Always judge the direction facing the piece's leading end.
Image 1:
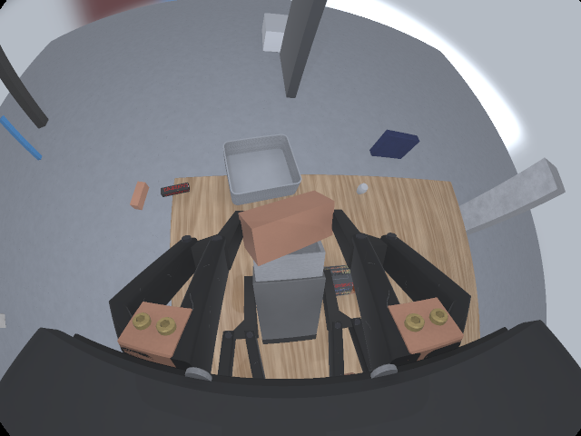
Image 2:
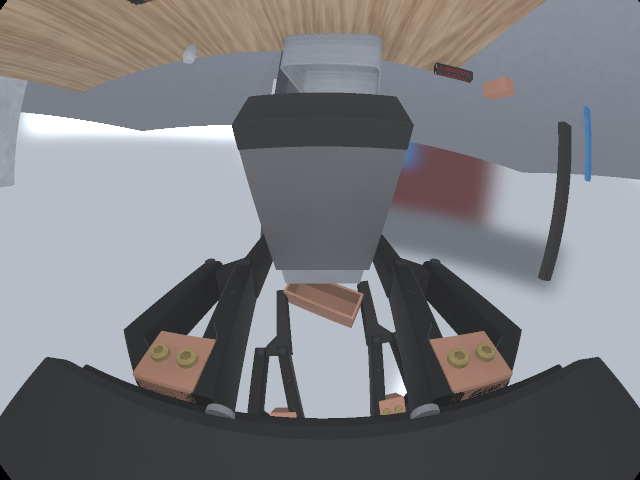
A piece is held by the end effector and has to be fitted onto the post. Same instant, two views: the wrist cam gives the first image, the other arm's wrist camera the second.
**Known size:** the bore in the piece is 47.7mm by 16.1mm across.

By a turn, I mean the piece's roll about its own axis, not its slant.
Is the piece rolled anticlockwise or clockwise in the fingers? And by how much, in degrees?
clockwise, 31°

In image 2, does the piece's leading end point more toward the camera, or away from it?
toward
